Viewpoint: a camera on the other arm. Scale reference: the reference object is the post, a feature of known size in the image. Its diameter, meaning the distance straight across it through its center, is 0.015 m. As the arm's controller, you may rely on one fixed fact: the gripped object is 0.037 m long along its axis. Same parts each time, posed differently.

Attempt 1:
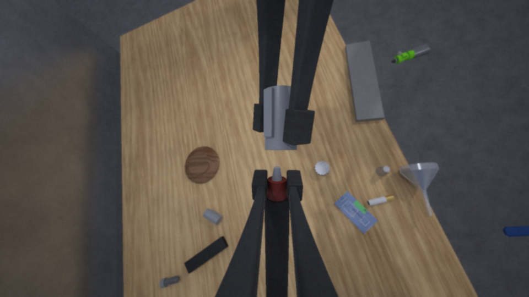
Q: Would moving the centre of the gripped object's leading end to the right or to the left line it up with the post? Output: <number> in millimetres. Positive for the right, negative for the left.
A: -2.5
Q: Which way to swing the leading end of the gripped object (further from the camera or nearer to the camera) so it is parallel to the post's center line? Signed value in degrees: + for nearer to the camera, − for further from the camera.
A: -14

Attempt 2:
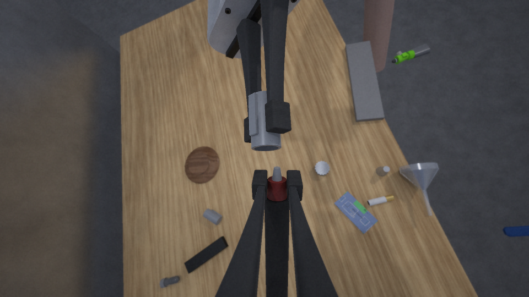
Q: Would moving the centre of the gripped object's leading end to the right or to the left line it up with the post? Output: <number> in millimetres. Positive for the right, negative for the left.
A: 7.2
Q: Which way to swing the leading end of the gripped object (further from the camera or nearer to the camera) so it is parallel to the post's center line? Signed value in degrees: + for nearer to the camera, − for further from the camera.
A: -27

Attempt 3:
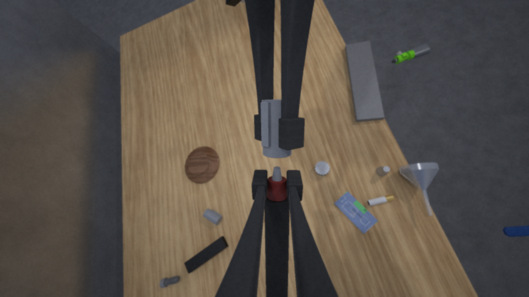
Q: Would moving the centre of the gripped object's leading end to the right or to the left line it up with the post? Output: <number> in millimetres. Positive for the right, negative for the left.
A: 0.0
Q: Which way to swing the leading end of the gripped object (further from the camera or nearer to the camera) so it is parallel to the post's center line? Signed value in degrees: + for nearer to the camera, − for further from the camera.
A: 0
